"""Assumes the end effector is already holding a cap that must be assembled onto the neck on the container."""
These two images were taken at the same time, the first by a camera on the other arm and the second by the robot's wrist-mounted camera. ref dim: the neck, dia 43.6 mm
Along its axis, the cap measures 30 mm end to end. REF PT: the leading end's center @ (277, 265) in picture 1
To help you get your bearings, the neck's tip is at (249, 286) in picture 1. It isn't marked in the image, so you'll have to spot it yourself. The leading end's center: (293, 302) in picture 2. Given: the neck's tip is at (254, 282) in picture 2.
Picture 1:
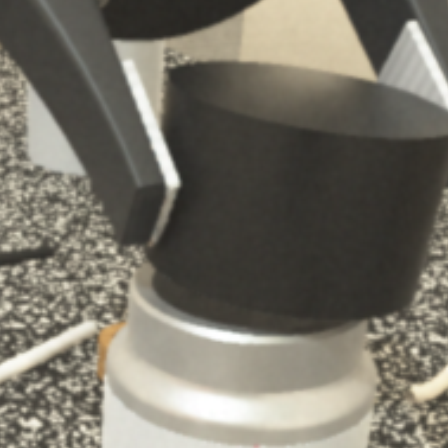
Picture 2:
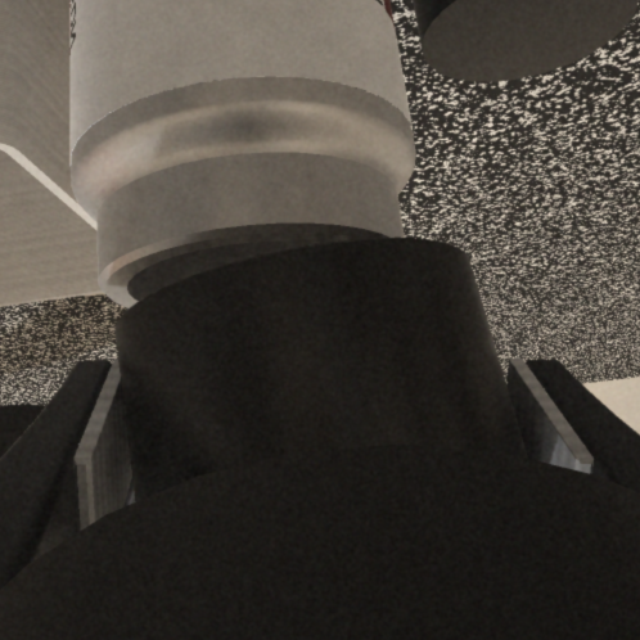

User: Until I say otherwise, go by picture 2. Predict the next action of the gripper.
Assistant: Tilt the cap's tail end 5.4 deg to the left, pivoting on its leading end. Move the cap 5.2 mm to the left. Then guide it straight on.
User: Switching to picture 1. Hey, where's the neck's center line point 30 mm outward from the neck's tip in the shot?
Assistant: (268, 120)
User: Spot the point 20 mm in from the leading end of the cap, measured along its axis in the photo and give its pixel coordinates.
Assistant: (300, 156)
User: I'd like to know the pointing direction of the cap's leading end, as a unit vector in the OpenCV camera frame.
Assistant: [-0.13, 0.87, 0.48]
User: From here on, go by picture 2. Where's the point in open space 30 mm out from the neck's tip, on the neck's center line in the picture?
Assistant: (274, 507)
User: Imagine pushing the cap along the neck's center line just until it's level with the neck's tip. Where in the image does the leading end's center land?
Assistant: (290, 278)
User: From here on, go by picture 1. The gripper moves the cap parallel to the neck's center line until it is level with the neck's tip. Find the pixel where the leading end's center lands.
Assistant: (275, 283)
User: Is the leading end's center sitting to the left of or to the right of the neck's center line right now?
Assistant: right
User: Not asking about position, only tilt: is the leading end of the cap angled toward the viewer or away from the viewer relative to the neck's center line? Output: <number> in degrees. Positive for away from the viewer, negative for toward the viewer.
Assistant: -2.8
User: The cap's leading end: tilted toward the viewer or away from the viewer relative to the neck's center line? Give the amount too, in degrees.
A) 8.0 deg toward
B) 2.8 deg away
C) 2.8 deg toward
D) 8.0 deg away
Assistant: C
